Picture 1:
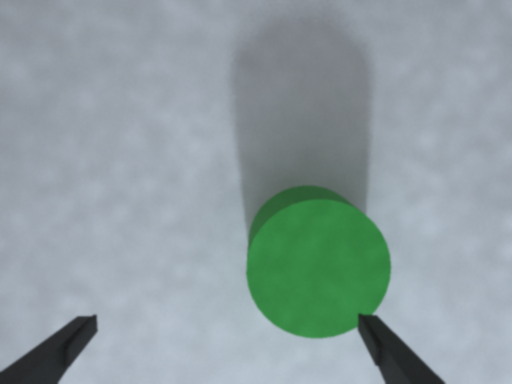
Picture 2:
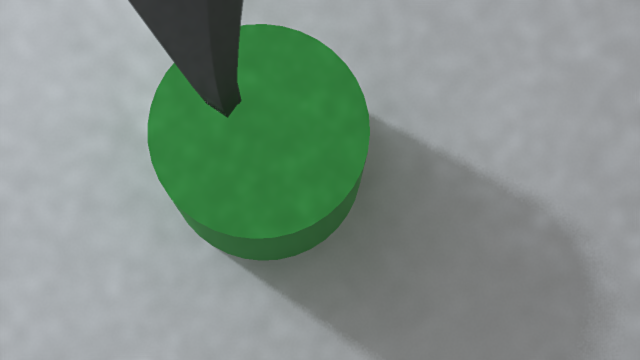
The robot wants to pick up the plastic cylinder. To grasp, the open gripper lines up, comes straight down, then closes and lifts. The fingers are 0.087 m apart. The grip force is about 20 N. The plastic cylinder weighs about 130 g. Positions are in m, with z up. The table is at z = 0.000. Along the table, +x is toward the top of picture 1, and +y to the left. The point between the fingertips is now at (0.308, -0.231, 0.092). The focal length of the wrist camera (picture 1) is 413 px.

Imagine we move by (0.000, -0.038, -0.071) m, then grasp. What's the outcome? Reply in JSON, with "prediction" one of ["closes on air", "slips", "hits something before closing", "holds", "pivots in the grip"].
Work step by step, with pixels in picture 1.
Open fingertips: (226, 257) and (399, 257)
Their height above the table: 0.021 m
Way in: clear.
The fingers overlap it by 0.024 m from their tips.
Width at the pads: 0.064 m
Once gripped, the pads press on it head-on.
Weight: about 130 g
Center of mass: (311, 255), 0.001 m horizontally from the middle of where it's gripped
The pads can hold that.
Answer: {"prediction": "holds"}
